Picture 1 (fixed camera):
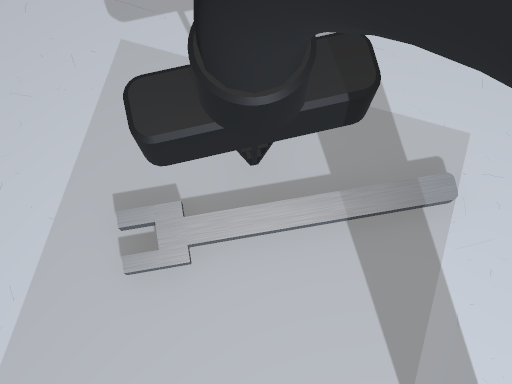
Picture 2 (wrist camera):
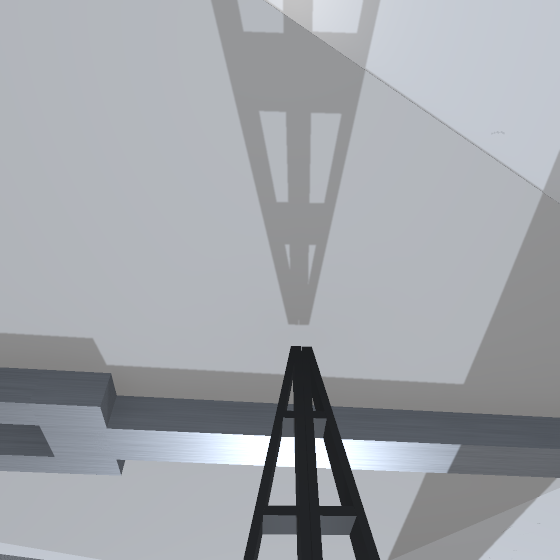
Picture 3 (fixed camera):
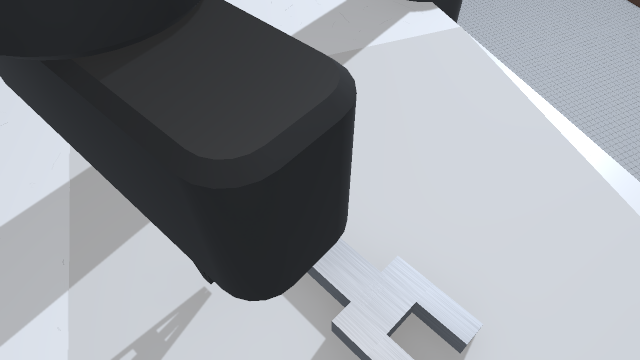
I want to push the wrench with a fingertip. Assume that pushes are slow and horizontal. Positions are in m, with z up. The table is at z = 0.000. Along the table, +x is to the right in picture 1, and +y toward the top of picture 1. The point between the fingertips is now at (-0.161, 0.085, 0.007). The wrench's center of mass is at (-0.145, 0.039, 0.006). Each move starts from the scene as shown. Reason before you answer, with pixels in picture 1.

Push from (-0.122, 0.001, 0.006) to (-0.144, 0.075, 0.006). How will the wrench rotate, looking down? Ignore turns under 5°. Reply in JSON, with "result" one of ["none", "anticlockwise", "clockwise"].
Center of mass: (274, 217)
Path: (304, 266) to (274, 172)
Looking along the push, its line passes 0.011 m right of the center of mass.
Pushing on the right turns it counterclockwise.
Answer: {"result": "anticlockwise"}

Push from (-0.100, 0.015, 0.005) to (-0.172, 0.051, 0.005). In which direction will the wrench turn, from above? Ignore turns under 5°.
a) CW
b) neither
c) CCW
Center of mass: (274, 217)
Path: (332, 248) to (238, 202)
Looking along the push, its line passes 0.002 m left of the center of mass.
That leaves almost no lever to turn it.
Answer: b

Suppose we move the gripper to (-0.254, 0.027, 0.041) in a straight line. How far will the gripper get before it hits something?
Path of the gripper's tip: (253, 160) to (123, 224)
Height above the table: 0.007 m to 0.041 m
Nothing is in the way.
Answer: All the way

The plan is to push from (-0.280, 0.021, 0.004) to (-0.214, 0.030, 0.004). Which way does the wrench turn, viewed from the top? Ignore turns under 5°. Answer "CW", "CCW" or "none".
Center of mass: (274, 217)
Path: (99, 240) to (184, 229)
The line of the push goes through the center of mass.
That leaves almost no lever to turn it.
Answer: none

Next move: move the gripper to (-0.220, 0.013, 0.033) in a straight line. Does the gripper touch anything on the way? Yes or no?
Path of the gripper's tip: (253, 160) to (171, 245)
Height above the table: 0.007 m to 0.033 m
Nothing is in the way.
Answer: No

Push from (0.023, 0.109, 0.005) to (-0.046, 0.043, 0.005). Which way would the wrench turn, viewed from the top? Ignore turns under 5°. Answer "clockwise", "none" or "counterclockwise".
Center of mass: (274, 217)
Path: (481, 132) to (400, 213)
Looking along the push, its line passes 0.066 m left of the center of mass.
Pushing on the left turns it clockwise.
Answer: clockwise

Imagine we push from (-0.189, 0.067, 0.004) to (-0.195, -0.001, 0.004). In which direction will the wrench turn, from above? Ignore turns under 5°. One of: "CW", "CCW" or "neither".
Center of mass: (274, 217)
Path: (217, 183) to (208, 268)
Looking along the push, its line passes 0.047 m right of the center of mass.
Pushing on the right turns it counterclockwise.
Answer: CCW

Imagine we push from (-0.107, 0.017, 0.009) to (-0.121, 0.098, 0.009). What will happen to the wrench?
Center of mass: (274, 217)
Path: (323, 244) to (303, 144)
Looking along the push, its line passes 0.033 m right of the center of mass.
Pushing on the right turns it counterclockwise.
Answer: It slides, and turns counterclockwise by about 30° (seen from above).
